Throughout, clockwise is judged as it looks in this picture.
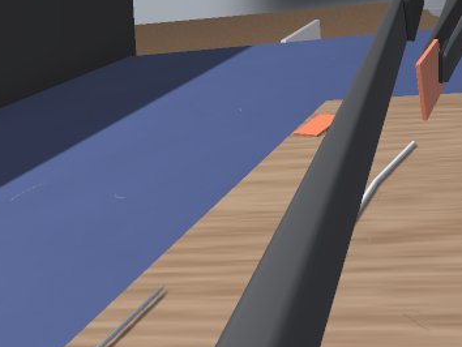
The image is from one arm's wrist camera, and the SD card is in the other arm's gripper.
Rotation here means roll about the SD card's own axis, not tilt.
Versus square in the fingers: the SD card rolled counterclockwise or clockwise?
counterclockwise
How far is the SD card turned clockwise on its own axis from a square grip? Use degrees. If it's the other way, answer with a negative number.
-7
